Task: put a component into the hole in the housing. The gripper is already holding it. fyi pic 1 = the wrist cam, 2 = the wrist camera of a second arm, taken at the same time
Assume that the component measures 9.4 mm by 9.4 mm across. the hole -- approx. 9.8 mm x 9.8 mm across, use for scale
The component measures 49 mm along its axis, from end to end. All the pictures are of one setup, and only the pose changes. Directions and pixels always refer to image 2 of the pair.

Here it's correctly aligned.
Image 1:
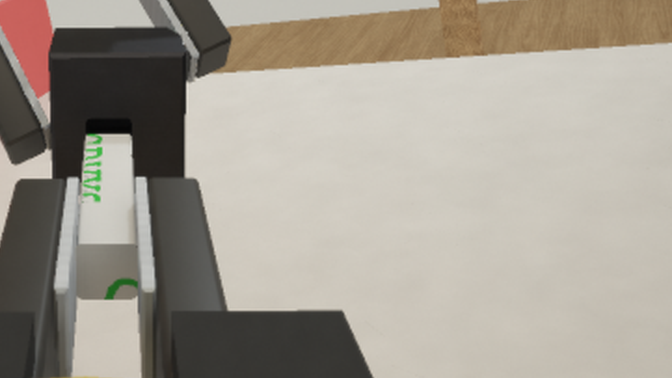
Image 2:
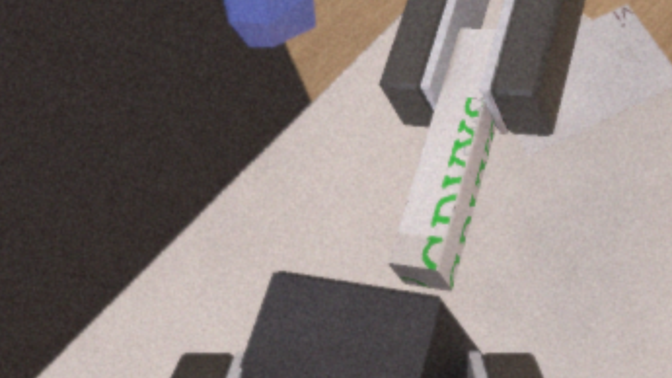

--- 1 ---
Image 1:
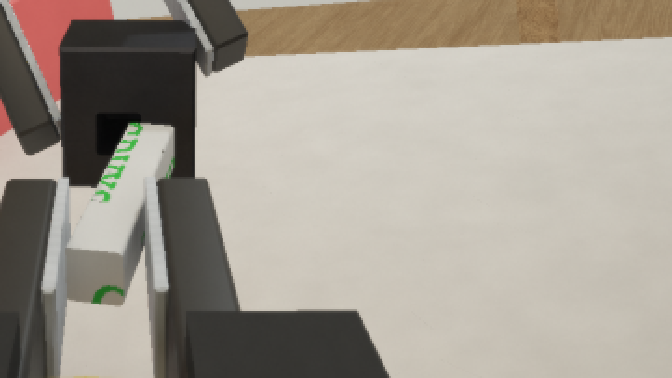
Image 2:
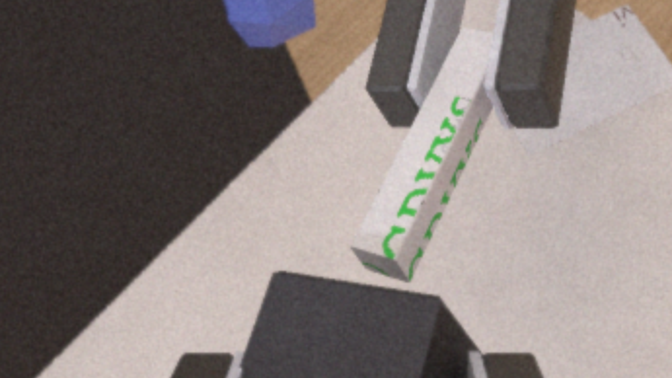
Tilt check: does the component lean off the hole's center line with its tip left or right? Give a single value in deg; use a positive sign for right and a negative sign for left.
-9
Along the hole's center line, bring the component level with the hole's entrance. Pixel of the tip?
(364, 317)
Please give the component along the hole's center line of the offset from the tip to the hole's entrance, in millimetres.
9.7 mm

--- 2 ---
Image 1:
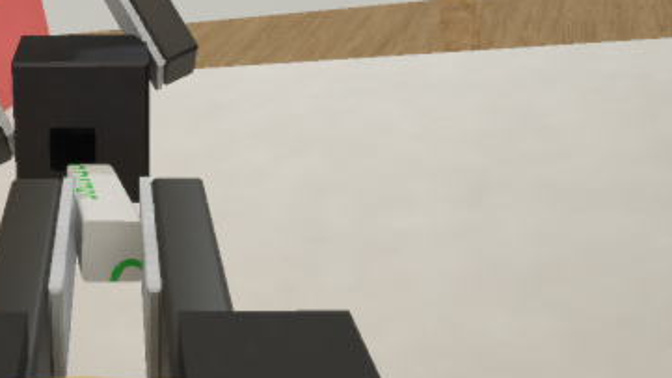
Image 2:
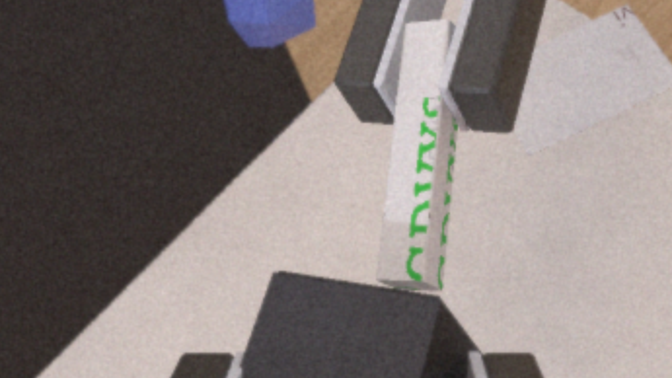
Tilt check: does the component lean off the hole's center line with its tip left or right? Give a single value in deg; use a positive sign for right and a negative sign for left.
10
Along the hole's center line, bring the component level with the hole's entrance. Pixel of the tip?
(395, 333)
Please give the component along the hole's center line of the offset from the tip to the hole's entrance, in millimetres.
9.0 mm

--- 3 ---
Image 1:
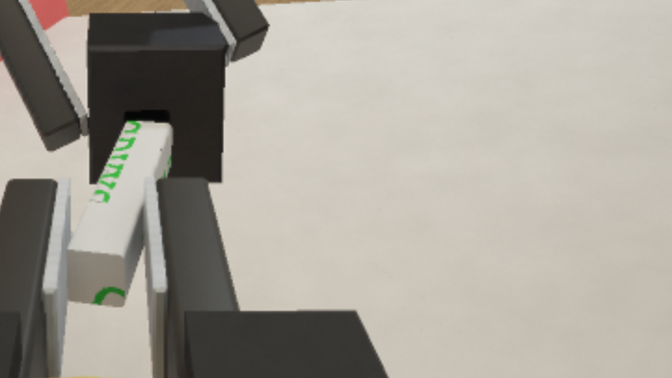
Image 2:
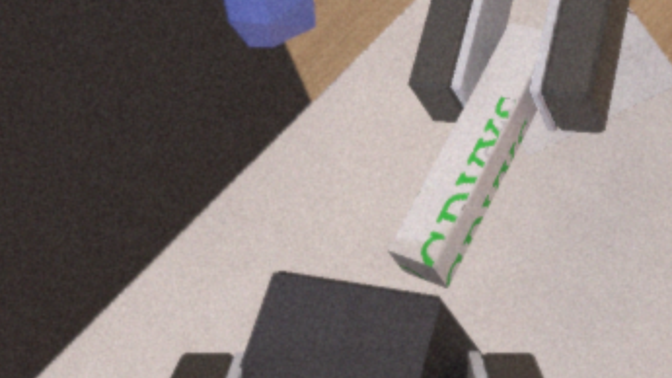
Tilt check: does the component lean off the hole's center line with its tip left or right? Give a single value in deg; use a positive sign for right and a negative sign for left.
-11
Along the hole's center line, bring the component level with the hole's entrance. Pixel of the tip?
(402, 323)
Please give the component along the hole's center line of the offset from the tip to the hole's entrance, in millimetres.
9.7 mm
